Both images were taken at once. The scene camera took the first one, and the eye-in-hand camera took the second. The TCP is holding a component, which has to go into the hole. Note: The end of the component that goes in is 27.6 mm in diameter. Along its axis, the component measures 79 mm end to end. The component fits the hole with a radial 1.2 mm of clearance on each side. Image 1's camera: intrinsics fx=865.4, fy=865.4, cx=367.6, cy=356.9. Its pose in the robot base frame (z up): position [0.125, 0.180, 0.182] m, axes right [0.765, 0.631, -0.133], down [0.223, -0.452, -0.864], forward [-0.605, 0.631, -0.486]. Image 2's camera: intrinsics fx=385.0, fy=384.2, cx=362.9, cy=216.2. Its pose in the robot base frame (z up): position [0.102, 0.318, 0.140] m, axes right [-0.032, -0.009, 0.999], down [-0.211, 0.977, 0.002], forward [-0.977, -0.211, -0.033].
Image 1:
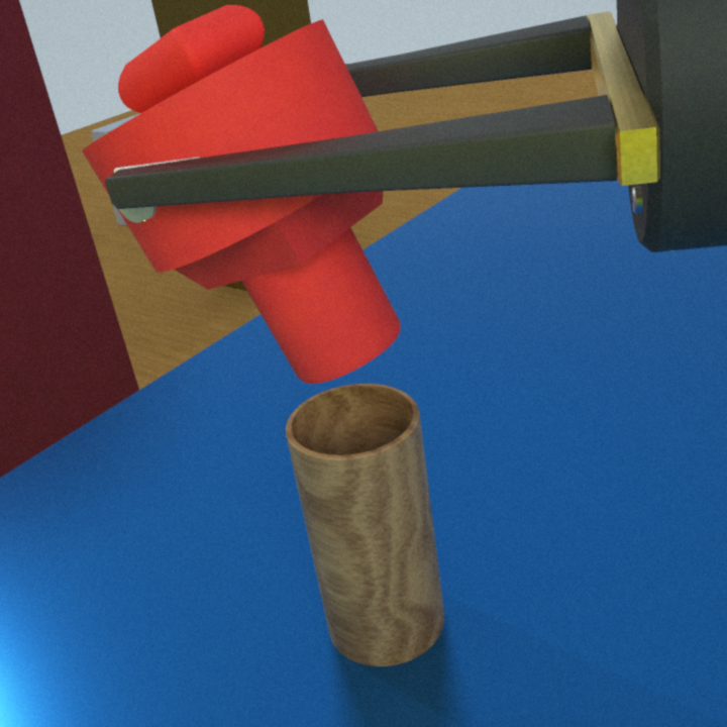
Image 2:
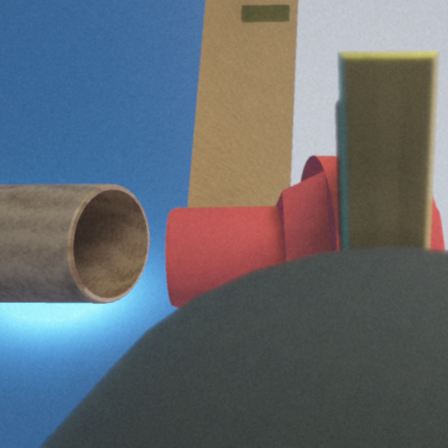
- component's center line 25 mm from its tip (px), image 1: [299, 260]

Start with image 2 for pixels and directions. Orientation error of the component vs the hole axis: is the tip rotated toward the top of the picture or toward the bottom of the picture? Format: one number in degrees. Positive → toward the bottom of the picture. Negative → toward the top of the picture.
4
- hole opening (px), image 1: [352, 418]
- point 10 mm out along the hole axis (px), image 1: [346, 383]
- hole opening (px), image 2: [115, 243]
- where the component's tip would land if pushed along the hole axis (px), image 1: [360, 409]
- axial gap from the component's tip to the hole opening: 16 mm

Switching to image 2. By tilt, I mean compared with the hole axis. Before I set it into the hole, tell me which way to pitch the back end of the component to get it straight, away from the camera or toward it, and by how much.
Toward the camera by 21°

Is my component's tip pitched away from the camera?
No.
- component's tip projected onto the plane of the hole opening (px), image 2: [115, 257]
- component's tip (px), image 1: [350, 352]
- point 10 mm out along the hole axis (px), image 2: [151, 243]
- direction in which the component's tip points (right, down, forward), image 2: [-0.94, 0.03, -0.33]
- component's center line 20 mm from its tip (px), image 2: [248, 253]

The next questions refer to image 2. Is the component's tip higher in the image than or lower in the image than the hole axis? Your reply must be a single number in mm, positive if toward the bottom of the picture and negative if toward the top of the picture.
4

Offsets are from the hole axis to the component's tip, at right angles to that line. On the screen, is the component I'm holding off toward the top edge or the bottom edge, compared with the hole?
bottom
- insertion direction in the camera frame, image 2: [-1.00, 0.00, 0.03]
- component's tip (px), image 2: [172, 257]

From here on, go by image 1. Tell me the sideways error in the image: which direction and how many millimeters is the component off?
Right, 2 mm
